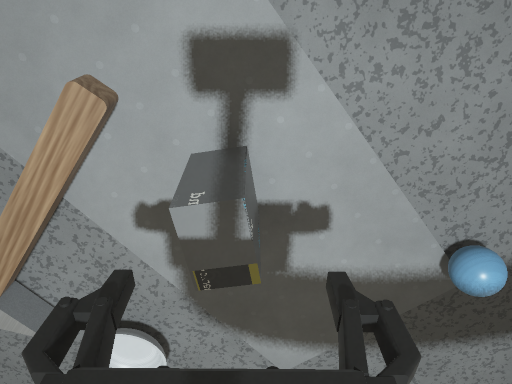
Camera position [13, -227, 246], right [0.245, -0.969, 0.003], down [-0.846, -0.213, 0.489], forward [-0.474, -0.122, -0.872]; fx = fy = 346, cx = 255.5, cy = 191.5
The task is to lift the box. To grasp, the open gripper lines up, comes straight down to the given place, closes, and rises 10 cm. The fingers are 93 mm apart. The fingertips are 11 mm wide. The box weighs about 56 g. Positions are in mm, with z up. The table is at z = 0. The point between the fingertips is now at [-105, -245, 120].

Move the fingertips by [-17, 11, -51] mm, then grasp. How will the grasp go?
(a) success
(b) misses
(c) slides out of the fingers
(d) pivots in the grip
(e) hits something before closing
a

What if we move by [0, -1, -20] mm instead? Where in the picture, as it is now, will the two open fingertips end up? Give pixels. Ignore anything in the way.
[147, 251] and [321, 253]

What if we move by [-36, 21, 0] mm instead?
[87, 321] and [265, 322]

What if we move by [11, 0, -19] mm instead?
[147, 235] and [327, 237]

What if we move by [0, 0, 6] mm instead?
[129, 287] and [329, 289]

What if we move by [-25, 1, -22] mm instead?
[141, 282] and [304, 284]

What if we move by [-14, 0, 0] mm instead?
[132, 299] and [317, 300]

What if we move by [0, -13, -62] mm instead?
[183, 213] and [327, 215]

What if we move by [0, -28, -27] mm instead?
[198, 252] and [364, 254]
